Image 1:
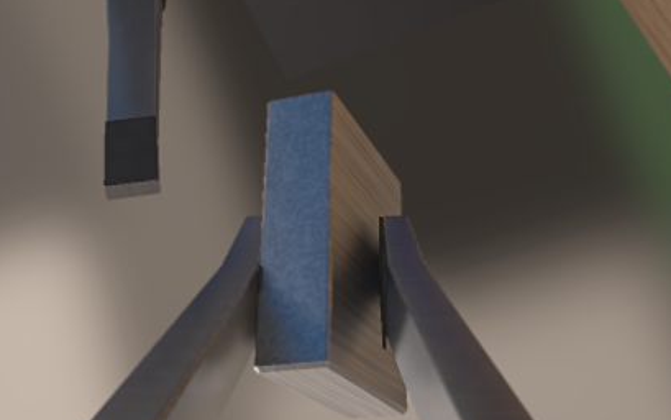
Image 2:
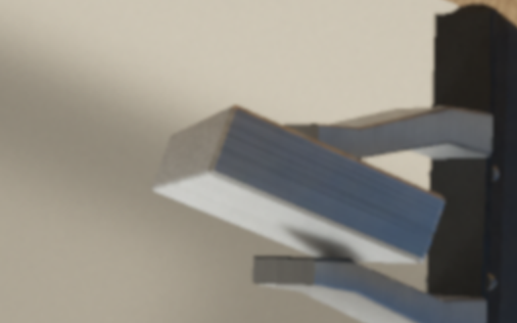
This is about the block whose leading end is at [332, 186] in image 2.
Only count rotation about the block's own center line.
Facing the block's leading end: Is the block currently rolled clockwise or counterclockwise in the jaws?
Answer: Clockwise

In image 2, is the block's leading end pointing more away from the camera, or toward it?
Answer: Toward
